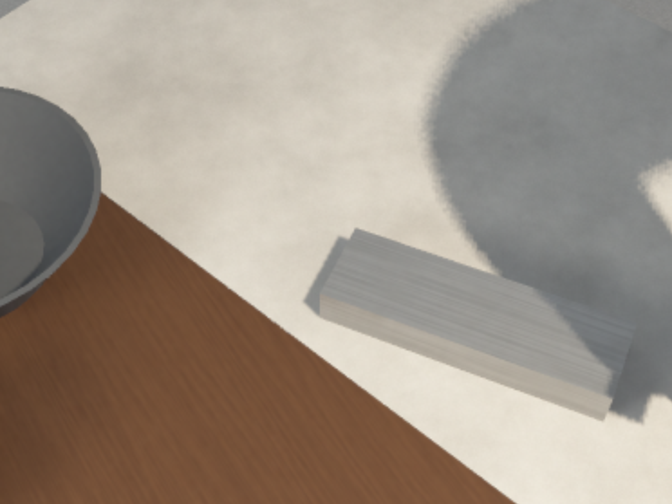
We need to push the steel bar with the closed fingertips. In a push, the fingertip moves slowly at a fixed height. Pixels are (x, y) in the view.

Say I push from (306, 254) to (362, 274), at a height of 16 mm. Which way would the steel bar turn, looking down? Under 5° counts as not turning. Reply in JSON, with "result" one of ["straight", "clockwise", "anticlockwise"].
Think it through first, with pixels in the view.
In the view, it goes mostly right.
The center of mass is at (474, 320). Projected to the push's height, it's at (475, 314).
The push's line passes through the center of mass.
Pushing right, through the center of mass, slides it with almost no turn.
Answer: {"result": "straight"}
